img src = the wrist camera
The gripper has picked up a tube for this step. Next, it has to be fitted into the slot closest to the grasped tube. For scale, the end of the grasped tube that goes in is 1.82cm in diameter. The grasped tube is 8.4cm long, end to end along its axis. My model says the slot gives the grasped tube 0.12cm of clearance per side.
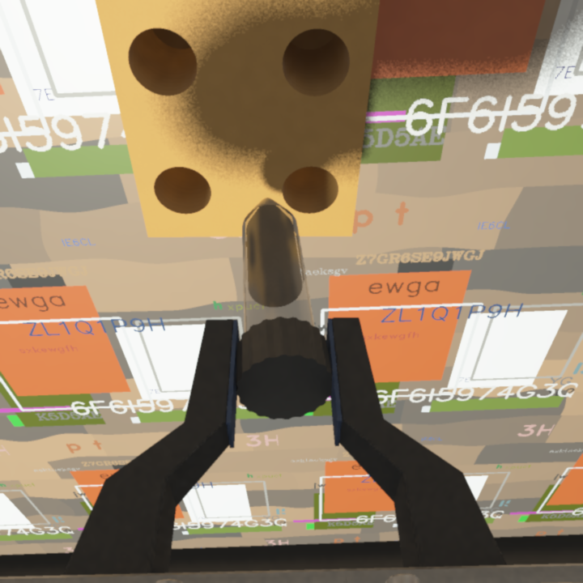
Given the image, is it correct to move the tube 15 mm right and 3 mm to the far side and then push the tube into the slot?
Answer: No. Tilt the tube's back end 4 degrees left and 6 degrees to the far side, pivoting on its tip. Then make that move, and guide it straight in.
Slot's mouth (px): (310, 190)
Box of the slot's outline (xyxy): [282, 166, 338, 213]
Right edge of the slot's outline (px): (338, 190)
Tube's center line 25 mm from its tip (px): (271, 244)
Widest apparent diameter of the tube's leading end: 13 px
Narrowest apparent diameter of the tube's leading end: 11 px
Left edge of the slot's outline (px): (282, 191)
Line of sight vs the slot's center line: 35 degrees
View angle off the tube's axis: 30 degrees
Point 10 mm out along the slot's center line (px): (311, 207)
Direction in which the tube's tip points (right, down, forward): [-0.08, -0.63, 0.77]
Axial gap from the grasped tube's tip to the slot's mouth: 10 mm
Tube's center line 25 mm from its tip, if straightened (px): (266, 250)
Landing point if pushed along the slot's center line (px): (267, 186)
